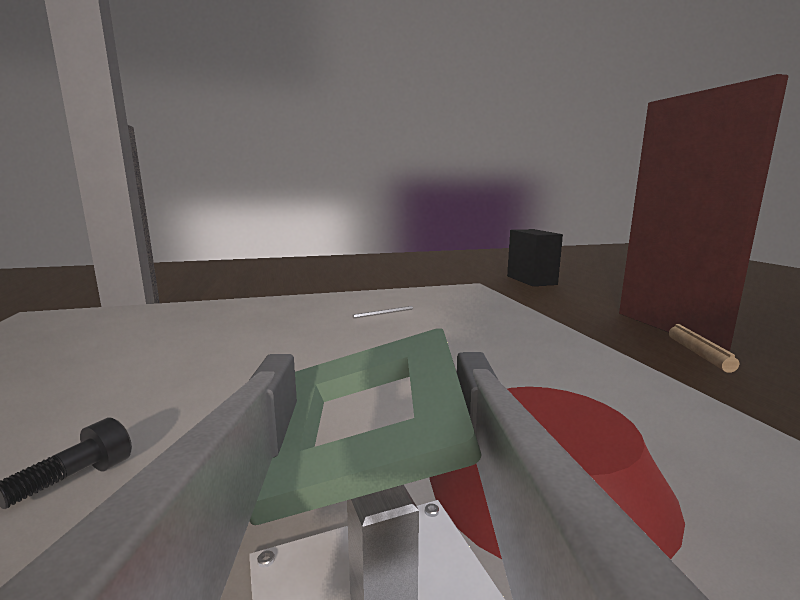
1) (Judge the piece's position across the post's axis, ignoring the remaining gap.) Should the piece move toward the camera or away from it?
away
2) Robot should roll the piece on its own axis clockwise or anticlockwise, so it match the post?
anticlockwise
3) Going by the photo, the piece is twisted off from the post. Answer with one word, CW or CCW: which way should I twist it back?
CCW
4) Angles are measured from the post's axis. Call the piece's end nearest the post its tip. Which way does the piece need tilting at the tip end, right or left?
Left
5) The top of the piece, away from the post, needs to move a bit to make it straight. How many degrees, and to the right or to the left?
18° to the right
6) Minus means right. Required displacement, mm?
-3.5 mm
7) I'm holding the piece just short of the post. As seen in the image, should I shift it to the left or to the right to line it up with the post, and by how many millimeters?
To the right, 3.5 mm
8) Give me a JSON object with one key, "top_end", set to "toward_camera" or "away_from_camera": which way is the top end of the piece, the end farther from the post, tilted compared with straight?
{"top_end": "toward_camera"}
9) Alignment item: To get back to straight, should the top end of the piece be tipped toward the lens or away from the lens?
The top end should be tipped 6° away from the lens.
